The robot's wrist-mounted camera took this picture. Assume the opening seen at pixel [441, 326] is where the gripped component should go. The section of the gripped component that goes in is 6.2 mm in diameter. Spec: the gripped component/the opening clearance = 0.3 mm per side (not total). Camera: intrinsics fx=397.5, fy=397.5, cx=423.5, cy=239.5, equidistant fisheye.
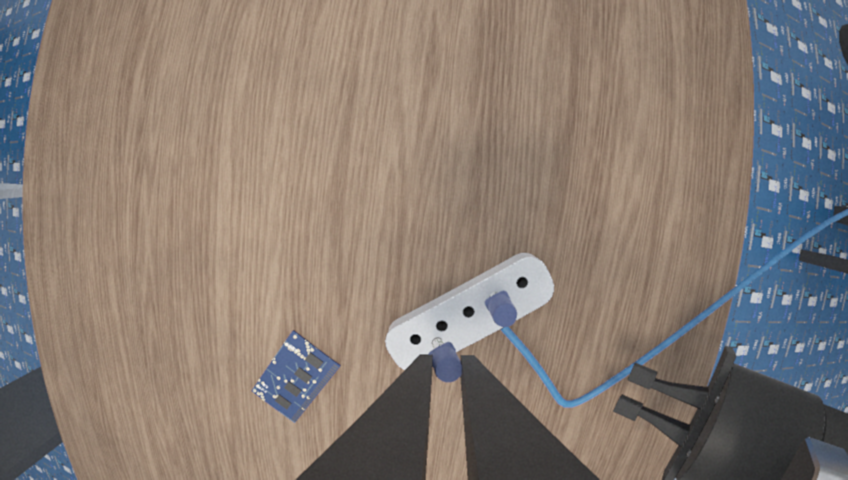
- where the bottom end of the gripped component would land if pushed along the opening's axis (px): (437, 335)
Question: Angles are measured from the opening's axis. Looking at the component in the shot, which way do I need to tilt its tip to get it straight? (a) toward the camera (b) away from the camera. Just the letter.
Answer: a
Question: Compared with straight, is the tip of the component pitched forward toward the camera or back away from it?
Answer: The tip is pitched back away from the camera.
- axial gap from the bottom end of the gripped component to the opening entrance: 10.4 mm
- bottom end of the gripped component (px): (437, 342)
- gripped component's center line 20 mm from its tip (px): (441, 353)
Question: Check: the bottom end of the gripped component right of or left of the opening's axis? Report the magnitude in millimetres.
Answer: 2.8 mm left
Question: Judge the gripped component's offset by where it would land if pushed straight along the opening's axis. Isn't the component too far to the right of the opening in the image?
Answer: No
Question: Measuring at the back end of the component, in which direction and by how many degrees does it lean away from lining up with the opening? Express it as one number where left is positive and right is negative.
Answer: -6°
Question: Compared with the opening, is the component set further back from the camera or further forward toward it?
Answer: Further back
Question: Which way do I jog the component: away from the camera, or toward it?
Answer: toward
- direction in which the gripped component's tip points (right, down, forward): [-0.08, -0.02, 1.00]
